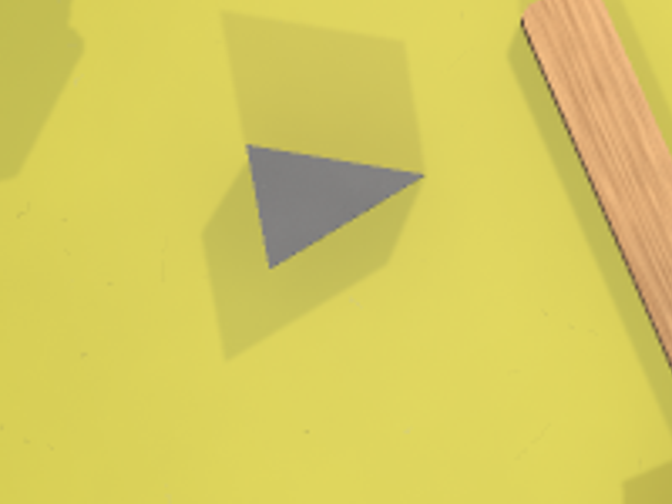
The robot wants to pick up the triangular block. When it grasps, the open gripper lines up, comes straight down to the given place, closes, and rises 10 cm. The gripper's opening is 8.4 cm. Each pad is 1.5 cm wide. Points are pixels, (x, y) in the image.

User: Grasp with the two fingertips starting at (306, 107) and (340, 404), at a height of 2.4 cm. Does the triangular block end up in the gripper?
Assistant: Yes
